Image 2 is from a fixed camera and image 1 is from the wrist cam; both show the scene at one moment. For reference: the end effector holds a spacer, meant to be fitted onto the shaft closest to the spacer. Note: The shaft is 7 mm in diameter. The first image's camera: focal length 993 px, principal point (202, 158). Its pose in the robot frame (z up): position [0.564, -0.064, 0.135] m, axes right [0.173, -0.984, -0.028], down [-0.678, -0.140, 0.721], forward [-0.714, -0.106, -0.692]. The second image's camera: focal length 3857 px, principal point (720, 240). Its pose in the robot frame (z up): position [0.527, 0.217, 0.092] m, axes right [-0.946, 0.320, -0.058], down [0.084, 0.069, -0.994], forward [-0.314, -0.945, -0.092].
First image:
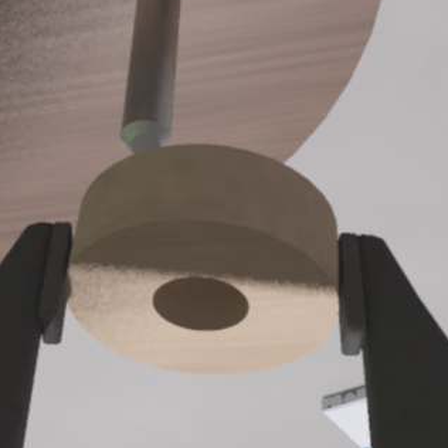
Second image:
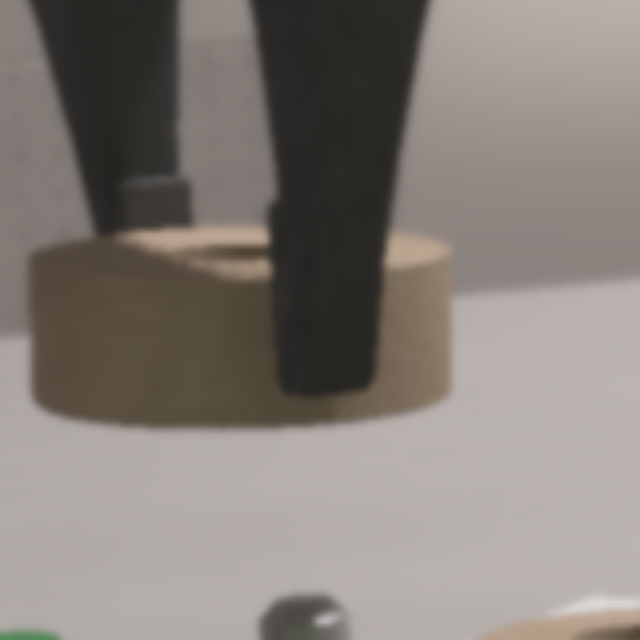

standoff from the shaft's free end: 14.9 mm
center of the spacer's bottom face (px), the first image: (207, 229)
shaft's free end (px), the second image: (302, 598)
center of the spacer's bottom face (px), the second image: (243, 396)

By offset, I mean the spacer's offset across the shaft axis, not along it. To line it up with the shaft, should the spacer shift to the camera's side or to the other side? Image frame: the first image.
the other side

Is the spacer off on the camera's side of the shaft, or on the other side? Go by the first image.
the camera's side
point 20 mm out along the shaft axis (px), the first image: (133, 261)

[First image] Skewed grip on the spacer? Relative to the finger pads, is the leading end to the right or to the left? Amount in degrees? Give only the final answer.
3° right
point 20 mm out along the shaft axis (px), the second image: (284, 339)

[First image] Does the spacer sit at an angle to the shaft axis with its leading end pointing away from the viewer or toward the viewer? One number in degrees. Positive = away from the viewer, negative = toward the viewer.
-2

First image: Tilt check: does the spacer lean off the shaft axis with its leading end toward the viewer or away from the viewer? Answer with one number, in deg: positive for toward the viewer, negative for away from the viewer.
2

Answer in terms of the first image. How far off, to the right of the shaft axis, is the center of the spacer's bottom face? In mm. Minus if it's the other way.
9.0

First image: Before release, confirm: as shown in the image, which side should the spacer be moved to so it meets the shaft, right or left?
Left
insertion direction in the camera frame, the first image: [0.03, -0.72, 0.69]
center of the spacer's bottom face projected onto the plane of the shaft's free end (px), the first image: (210, 146)
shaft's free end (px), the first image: (145, 145)

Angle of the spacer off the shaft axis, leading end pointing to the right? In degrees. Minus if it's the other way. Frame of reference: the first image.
3
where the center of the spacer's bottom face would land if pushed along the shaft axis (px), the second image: (256, 583)
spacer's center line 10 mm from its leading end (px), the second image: (240, 269)

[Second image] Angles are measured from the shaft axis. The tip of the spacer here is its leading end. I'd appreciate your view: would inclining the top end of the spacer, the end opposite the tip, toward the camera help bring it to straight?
No

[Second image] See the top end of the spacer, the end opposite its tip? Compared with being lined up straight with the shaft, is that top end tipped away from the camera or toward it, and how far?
Toward the camera, 2 degrees.

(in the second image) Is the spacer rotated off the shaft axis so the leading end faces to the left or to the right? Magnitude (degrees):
3° left

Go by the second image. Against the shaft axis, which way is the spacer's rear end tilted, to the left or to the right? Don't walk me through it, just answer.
right

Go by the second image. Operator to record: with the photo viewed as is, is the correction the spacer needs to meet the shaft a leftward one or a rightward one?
Rightward

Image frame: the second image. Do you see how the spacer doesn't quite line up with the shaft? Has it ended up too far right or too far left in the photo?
It's ended up too far left.
